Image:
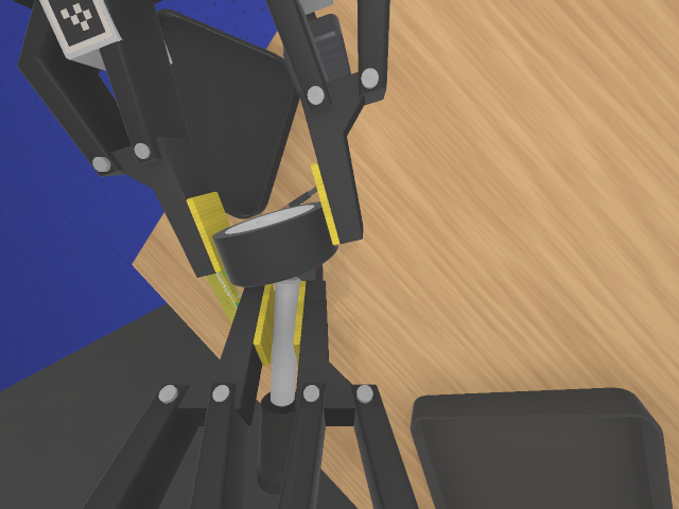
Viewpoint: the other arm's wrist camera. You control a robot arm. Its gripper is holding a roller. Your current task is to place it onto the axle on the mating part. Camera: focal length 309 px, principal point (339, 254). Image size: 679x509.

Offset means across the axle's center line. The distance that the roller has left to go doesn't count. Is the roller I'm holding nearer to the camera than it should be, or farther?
It's nearer than it should be.

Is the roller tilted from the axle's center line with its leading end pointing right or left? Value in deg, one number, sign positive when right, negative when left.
20

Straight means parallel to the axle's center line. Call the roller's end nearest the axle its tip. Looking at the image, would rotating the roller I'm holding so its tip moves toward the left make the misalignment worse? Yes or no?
No

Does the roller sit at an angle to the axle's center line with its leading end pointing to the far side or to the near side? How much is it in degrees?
Far side, 4 deg
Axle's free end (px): (288, 277)
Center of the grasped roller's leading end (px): (285, 262)
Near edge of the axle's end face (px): (288, 280)
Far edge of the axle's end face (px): (288, 275)
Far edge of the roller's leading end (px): (285, 250)
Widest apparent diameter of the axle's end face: 19 px
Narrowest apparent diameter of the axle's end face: 5 px
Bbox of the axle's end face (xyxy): [278, 275, 298, 280]
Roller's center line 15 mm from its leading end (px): (272, 223)
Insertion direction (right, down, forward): [-0.08, 0.98, 0.17]
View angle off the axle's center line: 75 deg
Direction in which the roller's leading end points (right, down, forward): [0.26, 0.92, 0.28]
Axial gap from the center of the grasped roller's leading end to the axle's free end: 7.1 mm
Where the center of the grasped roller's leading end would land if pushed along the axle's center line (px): (284, 281)
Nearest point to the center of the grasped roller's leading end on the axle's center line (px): (289, 259)
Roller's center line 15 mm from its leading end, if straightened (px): (287, 221)
